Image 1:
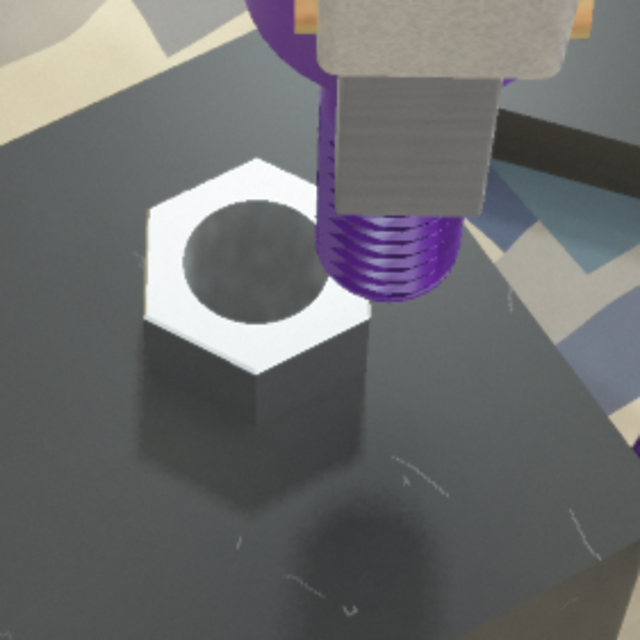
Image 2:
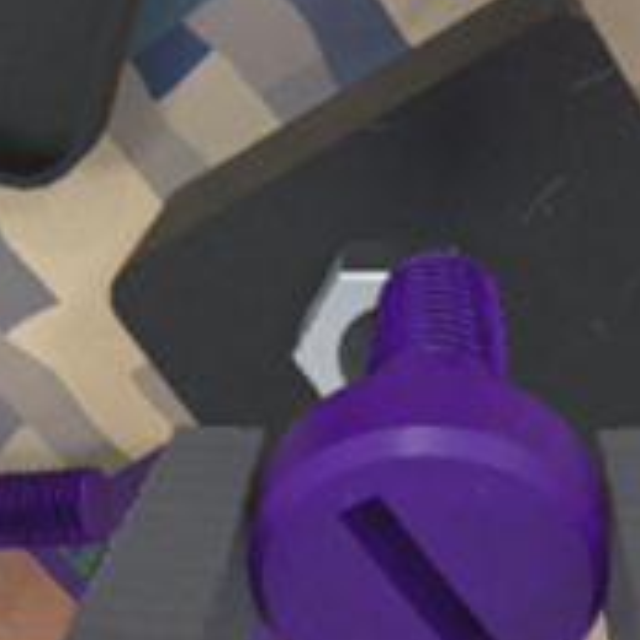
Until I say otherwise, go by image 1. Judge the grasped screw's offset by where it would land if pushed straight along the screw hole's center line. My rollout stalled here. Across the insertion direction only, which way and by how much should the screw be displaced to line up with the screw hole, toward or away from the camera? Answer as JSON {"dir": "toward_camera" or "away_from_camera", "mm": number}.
{"dir": "away_from_camera", "mm": 6}
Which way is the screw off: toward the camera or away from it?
Toward the camera, 6 mm.
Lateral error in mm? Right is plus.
14 mm
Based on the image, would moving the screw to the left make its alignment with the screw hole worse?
No
